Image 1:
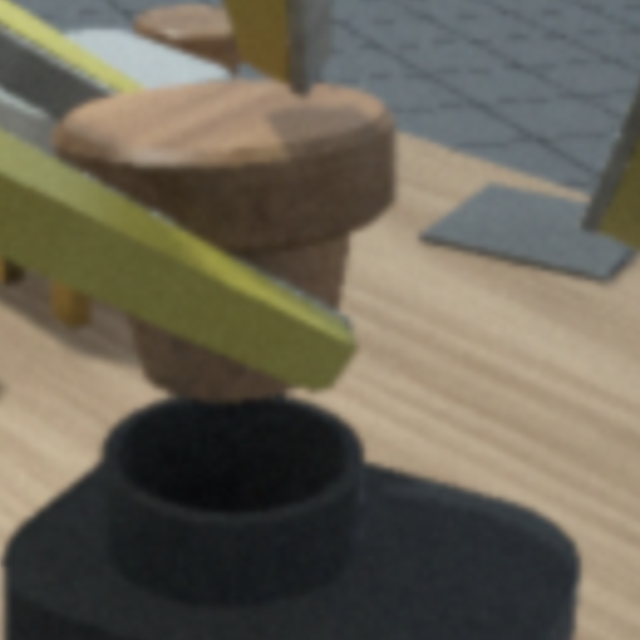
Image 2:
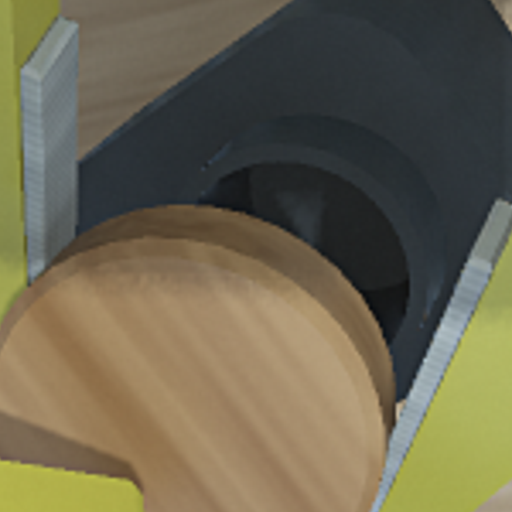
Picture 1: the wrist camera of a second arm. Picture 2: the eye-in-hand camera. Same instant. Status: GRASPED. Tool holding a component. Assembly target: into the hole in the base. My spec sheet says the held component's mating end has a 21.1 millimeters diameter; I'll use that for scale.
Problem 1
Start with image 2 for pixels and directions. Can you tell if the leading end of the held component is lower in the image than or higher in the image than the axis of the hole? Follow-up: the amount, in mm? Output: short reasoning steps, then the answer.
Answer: Leading end at (240, 313), hole at (289, 276)
Gap along the axis ≈ 9.7 mm
Pushed straight in, it lands at (273, 269)
Its miss has a component of 5.0 px up in the image
Scale that way ≈ 10.37 px/mm
Offset = 5.0 / 10.37 = 0.5 mm
So: higher, 0.5 mm
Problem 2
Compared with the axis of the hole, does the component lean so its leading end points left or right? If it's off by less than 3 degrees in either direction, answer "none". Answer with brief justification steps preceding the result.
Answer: Leading end at (240, 313)
20 mm back along its center line: (182, 420)
If it were straight, that would be at (155, 423)
The difference has a component of 26.7 px right
At about 13.22 px/mm, that's 26.7 / 13.22 = 2.0 mm
Its tail end leans asin(2.0 / 20) = 6° that way, so its leading end points left
So: left
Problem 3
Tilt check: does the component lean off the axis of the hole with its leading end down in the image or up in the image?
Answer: down
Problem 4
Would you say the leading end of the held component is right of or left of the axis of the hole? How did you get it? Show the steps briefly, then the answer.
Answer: Leading end at (240, 313), hole at (289, 276)
Gap along the axis ≈ 9.7 mm
Pushed straight in, it lands at (273, 269)
Its miss has a component of 16.2 px left
Scale that way ≈ 11.08 px/mm
Offset = 16.2 / 11.08 = 1.5 mm
So: left
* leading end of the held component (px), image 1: (236, 362)
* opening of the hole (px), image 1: (233, 450)
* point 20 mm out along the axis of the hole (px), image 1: (238, 249)
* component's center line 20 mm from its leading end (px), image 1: (226, 145)
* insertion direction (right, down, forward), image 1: [-0.04, 0.96, 0.28]
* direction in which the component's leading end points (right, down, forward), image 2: [0.29, -0.43, 0.85]
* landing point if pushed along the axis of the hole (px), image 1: (234, 459)
